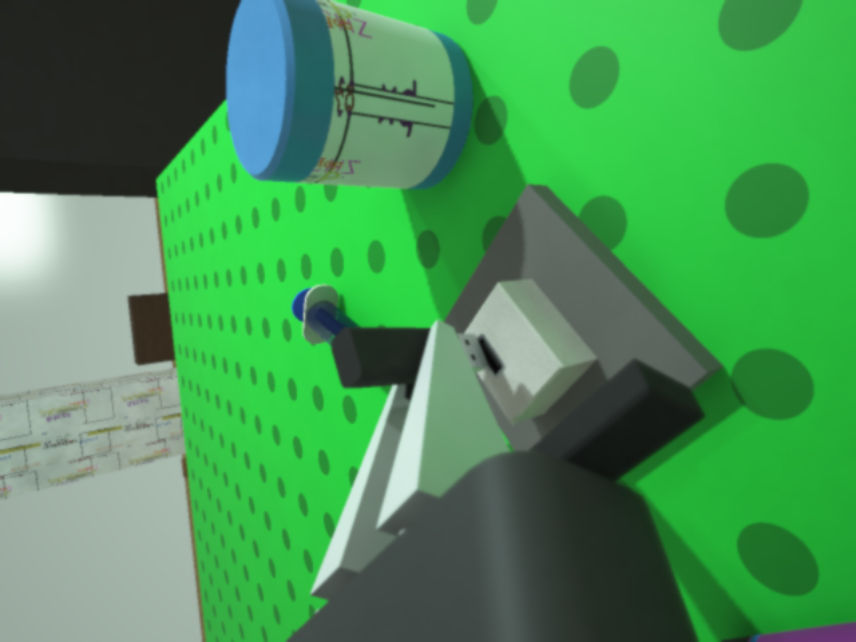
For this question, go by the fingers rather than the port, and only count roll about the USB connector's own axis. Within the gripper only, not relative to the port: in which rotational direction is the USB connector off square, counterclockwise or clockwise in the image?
Clockwise

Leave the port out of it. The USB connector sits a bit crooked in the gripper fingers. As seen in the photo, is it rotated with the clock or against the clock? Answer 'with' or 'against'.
with

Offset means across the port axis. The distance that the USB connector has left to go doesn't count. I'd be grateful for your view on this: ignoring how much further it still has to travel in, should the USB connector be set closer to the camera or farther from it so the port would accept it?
closer

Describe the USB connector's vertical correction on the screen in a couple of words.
Move it down

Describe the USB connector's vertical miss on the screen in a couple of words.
Too far up

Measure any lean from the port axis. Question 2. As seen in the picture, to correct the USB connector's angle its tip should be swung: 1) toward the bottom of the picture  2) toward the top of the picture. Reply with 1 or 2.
2

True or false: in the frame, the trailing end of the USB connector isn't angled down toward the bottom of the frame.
True

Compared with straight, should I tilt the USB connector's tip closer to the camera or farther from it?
Closer to the camera.

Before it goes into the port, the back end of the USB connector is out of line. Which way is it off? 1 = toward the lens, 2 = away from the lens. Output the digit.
1

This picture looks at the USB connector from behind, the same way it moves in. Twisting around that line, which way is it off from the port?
Clockwise.
